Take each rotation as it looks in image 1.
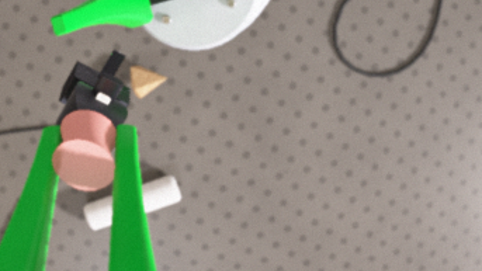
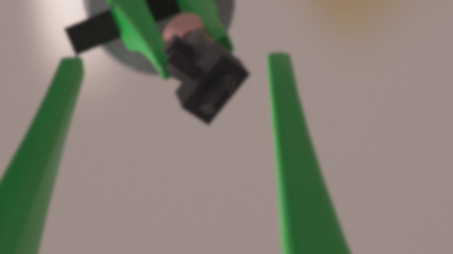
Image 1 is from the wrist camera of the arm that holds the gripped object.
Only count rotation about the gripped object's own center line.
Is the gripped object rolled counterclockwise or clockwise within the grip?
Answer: Clockwise
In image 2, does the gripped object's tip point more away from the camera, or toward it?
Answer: Toward
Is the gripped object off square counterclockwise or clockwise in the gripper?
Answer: Clockwise
